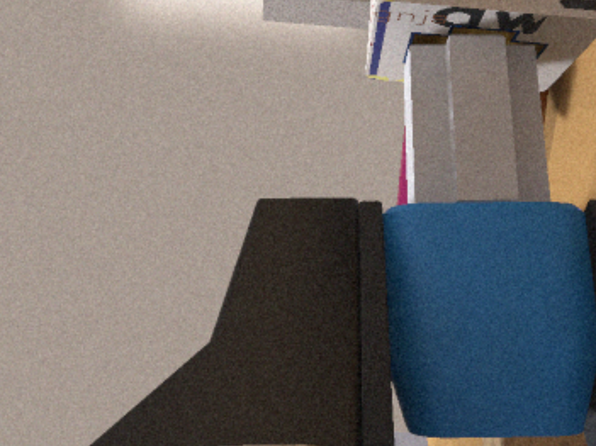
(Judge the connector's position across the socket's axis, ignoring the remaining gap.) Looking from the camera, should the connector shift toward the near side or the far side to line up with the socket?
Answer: Far side

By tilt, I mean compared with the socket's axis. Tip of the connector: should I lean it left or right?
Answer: Right.
